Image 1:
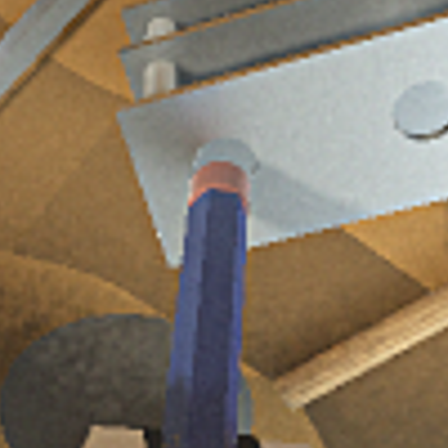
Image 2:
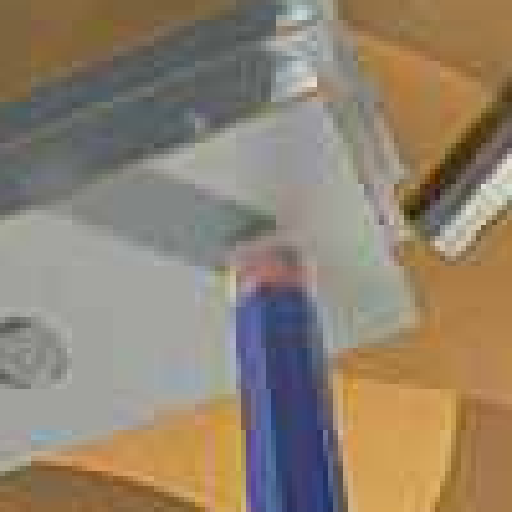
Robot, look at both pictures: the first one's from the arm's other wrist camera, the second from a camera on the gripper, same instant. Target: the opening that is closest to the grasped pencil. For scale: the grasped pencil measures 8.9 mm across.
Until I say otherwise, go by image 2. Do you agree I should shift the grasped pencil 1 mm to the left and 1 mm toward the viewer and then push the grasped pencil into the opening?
Not yet. That move goes the wrong way. Tilt the grasped pencil's back end 4° to the left, pivoting on its leading end. Move the grasped pencil 1 mm to the left and 1 mm away from the viewer. Then slide it straight in.
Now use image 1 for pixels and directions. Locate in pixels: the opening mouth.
(224, 165)
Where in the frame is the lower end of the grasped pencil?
(220, 183)
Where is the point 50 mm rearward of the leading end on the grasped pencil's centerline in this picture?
(203, 388)
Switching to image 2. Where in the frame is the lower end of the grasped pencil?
(271, 274)
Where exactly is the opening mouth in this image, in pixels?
(266, 263)
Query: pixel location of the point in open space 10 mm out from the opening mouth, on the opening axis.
(264, 311)
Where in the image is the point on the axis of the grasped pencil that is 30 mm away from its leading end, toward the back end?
(290, 438)
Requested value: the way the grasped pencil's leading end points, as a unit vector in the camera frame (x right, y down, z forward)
[-0.09, -0.64, 0.77]
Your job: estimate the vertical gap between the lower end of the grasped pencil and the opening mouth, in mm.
4 mm
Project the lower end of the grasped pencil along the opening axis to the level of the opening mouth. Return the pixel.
(272, 256)
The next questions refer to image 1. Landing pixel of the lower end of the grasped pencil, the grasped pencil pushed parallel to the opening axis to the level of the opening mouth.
(219, 170)
